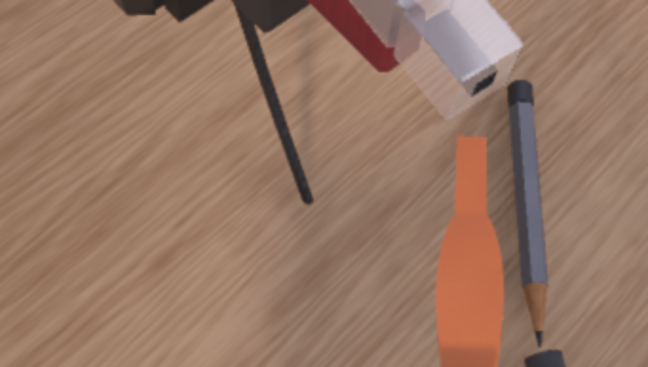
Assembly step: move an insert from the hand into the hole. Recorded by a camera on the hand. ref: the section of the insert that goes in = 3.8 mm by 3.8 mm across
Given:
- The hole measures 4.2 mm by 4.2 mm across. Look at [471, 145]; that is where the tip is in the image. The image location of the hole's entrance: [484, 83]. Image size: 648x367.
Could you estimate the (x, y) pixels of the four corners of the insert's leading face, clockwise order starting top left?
[456, 135], [486, 136], [486, 155], [457, 155]

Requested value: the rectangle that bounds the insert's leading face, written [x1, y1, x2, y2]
[456, 135, 486, 155]

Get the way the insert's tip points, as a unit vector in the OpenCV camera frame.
[0.02, -0.82, 0.57]

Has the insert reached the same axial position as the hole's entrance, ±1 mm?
No

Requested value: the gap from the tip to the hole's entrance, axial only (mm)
11.3 mm

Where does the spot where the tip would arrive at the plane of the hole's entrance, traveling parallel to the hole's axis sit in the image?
[419, 80]

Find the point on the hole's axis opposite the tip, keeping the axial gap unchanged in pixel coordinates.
[530, 140]

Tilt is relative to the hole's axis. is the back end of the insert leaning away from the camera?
no

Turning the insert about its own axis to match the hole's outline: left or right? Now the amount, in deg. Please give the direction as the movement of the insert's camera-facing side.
Unclear from this view: somewhere between 7 degrees left and 24 degrees right. A closer look or another angle would help.

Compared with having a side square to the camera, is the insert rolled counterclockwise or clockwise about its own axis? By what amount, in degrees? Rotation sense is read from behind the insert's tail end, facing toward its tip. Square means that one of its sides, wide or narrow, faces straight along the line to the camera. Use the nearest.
Unclear from this view: somewhere between 25 degrees clockwise and 6 degrees counterclockwise. A closer look or another angle would help.

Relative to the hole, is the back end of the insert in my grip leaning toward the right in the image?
No

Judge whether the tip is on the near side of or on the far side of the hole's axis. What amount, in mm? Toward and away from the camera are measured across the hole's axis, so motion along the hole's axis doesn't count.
Near side, 20.3 mm

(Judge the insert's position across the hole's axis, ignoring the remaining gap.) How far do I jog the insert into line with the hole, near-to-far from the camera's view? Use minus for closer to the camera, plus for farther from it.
+20.3 mm
